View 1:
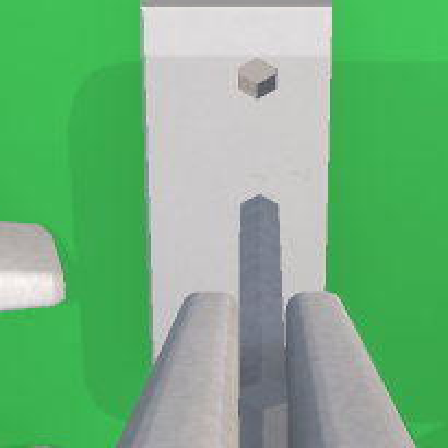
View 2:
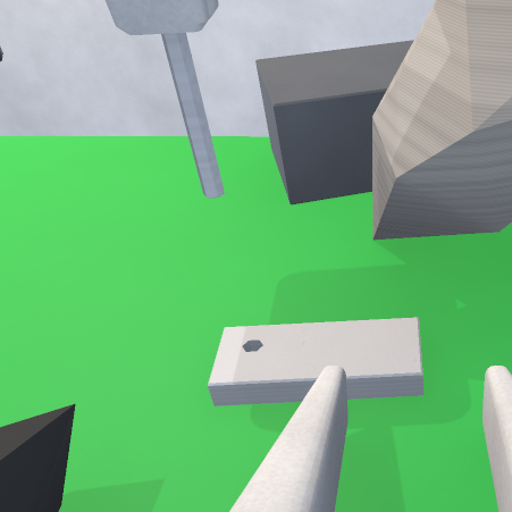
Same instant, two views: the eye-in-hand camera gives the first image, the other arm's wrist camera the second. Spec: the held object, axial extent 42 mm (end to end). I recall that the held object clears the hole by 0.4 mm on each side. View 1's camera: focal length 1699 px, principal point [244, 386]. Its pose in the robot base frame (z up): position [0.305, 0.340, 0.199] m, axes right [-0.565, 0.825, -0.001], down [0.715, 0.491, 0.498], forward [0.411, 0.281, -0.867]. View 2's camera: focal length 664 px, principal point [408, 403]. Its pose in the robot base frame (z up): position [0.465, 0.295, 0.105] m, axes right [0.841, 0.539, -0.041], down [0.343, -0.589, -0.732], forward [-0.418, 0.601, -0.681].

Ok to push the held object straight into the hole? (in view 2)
Yes. It's lined up and straight, so push it straight in.
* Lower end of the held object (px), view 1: [259, 213]
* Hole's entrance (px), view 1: [257, 78]
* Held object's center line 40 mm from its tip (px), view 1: [262, 423]
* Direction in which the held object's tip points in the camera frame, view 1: [0.00, -0.50, 0.87]
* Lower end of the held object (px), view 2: [214, 194]
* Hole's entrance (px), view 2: [252, 345]
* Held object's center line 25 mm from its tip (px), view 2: [180, 61]
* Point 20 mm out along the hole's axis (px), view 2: [234, 274]
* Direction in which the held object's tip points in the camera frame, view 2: [0.04, 0.73, 0.68]
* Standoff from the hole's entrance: 39 mm
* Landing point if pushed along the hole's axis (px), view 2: [252, 345]
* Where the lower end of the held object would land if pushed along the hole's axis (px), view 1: [257, 78]
